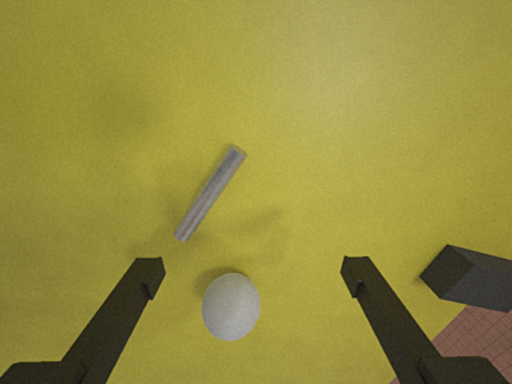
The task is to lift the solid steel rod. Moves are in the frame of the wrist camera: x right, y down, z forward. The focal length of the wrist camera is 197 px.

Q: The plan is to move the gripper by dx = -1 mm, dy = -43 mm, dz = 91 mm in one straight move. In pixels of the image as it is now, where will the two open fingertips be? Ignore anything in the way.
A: (203, 192) and (303, 192)

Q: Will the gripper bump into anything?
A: Yes
